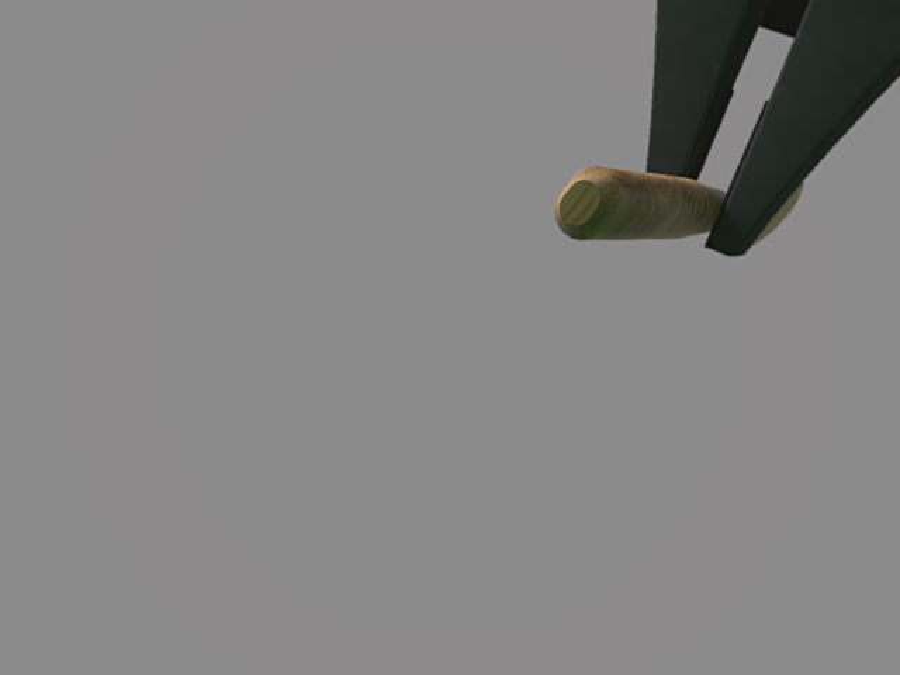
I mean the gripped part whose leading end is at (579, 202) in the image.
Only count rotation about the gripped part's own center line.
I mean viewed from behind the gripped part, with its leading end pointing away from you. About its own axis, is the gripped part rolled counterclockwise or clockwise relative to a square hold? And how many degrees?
18° counterclockwise

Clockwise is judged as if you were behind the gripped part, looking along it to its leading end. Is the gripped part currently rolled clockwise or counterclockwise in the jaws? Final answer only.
Counterclockwise

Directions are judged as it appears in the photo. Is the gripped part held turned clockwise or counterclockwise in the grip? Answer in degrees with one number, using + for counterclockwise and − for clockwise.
-18
